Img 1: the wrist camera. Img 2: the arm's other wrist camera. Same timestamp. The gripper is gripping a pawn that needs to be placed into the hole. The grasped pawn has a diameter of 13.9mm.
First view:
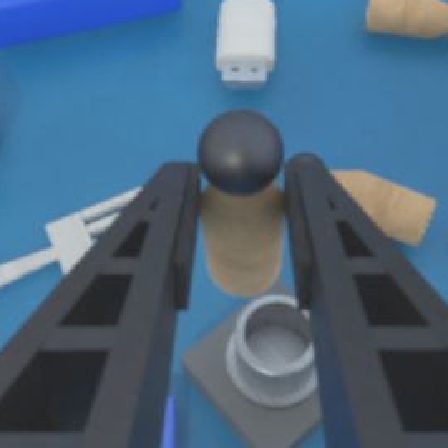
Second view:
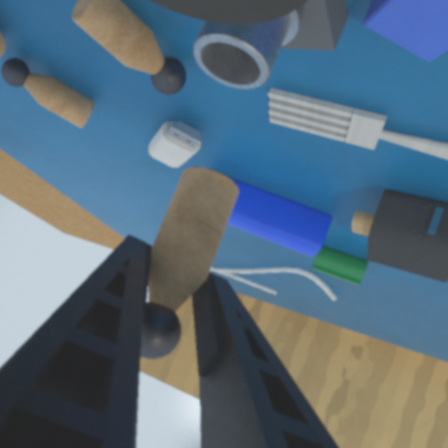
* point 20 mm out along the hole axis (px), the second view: (196, 140)
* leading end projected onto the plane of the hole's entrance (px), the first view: (244, 322)
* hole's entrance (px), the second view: (229, 64)
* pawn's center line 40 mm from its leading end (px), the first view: (240, 139)
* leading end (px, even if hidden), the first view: (244, 263)
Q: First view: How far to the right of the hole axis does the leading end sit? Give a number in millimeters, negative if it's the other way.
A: -7.4
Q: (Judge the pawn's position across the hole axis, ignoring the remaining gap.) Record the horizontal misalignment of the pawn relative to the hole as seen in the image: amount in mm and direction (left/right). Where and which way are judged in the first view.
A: 7.4 mm left
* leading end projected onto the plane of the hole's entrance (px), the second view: (253, 83)
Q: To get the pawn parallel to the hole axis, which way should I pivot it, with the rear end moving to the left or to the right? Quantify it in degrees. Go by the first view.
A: right, 1 degree
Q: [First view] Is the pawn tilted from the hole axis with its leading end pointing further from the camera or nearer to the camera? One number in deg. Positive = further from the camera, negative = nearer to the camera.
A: 4
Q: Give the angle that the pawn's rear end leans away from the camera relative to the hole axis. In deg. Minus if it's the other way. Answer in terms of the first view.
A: -4
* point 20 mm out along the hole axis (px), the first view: (281, 289)
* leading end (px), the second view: (211, 181)
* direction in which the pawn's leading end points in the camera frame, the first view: [0.03, 0.53, 0.85]
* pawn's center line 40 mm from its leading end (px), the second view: (147, 344)
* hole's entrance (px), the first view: (277, 332)
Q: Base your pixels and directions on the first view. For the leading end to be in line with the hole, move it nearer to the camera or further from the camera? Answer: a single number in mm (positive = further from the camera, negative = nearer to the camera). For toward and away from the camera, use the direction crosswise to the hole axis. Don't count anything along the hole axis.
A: -1.9
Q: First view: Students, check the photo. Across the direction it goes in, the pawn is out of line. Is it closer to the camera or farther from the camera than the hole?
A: Farther
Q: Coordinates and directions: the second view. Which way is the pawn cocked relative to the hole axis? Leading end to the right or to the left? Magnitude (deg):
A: left, 1 degree
